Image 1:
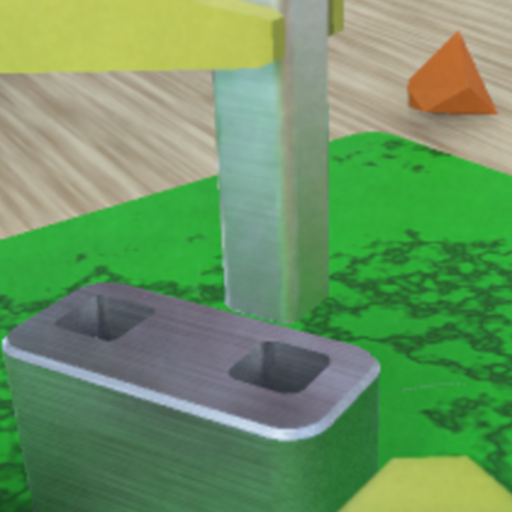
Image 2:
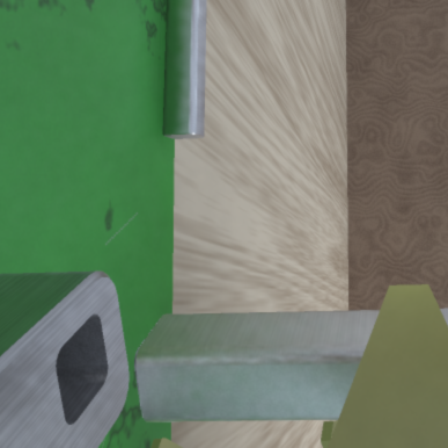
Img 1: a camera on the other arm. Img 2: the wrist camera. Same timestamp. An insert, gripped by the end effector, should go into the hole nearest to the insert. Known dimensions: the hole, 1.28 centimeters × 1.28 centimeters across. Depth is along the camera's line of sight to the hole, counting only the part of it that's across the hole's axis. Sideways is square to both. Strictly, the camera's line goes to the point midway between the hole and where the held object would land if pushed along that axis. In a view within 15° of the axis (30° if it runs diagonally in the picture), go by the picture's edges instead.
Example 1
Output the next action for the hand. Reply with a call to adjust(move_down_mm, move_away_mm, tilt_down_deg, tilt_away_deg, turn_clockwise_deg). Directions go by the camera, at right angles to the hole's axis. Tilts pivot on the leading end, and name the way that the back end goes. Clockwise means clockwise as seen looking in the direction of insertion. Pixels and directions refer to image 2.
adjust(0.0, 0.0, 0, 0, 0)

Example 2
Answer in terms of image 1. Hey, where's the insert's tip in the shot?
x=278, y=300

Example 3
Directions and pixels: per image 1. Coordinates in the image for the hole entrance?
x=280, y=366

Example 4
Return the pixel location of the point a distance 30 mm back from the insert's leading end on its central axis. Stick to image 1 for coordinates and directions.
x=271, y=97

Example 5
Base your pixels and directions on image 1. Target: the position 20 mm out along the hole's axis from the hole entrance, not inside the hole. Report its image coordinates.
x=276, y=245

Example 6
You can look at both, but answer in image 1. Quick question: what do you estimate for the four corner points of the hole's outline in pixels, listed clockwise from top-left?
x=221, y=375, x=266, y=338, x=337, y=357, x=296, y=397

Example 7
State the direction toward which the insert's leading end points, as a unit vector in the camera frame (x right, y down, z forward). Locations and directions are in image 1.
[-0.01, 0.85, 0.52]

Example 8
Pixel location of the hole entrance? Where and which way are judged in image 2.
x=84, y=366

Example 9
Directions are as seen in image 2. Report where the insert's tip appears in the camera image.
x=154, y=365

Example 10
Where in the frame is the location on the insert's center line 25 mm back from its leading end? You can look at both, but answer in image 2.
x=314, y=363

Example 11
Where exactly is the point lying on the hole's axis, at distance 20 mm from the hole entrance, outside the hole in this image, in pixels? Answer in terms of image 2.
x=209, y=364

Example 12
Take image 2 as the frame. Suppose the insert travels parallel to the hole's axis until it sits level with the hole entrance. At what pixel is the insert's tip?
x=84, y=366

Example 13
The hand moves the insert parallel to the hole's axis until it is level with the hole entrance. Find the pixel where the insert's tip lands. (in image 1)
x=280, y=366

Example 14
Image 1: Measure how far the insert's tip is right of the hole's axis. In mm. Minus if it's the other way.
0.0
